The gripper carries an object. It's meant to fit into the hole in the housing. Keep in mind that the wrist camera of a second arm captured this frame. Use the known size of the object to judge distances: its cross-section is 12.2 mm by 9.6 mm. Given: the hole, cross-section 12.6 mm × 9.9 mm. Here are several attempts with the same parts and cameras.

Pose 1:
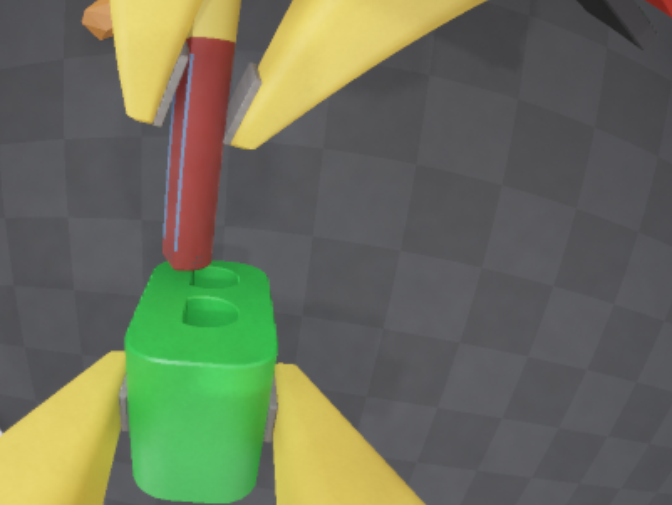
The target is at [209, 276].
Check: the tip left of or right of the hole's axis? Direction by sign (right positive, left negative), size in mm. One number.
-6
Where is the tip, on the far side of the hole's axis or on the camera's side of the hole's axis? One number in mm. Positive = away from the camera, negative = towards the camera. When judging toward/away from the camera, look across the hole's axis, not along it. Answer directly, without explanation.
1
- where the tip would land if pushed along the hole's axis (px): [182, 274]

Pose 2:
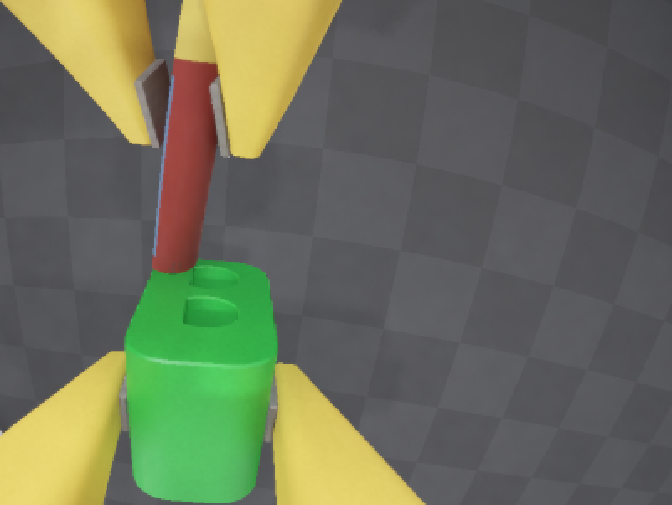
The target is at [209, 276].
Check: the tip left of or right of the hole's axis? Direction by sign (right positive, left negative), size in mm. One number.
-9
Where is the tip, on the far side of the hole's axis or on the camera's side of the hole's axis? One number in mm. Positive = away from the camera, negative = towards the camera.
6
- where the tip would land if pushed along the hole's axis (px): [170, 266]

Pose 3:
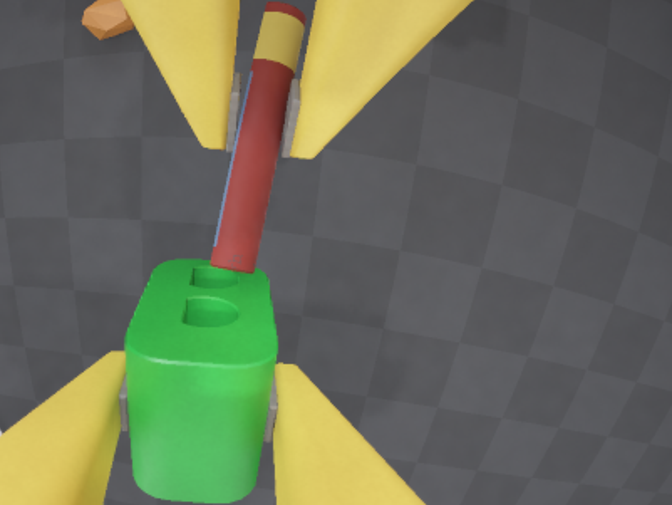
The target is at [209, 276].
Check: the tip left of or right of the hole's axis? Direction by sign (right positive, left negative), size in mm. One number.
3
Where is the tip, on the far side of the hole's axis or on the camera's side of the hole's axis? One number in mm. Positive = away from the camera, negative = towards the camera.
0
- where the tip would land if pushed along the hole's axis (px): [225, 278]

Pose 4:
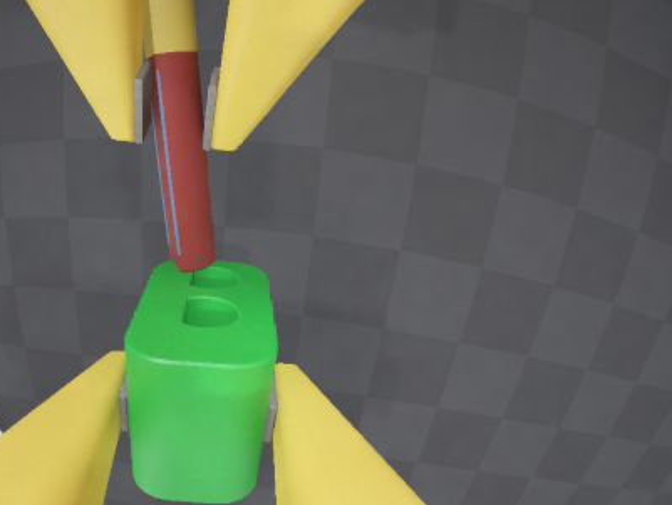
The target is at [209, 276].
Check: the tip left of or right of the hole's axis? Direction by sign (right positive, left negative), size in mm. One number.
-5
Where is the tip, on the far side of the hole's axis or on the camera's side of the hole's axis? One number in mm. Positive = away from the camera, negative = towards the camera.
6
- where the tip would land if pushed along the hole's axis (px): [189, 266]

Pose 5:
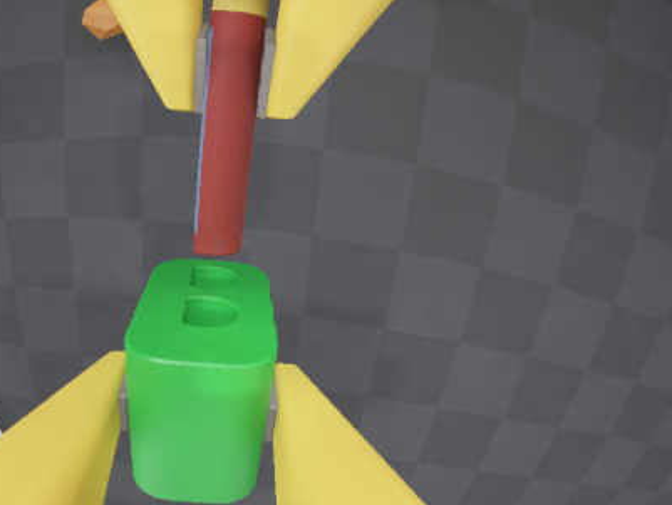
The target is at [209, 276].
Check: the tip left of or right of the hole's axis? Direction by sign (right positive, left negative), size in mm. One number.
0
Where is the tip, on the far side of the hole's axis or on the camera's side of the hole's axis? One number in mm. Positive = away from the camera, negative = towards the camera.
-3
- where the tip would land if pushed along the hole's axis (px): [209, 282]
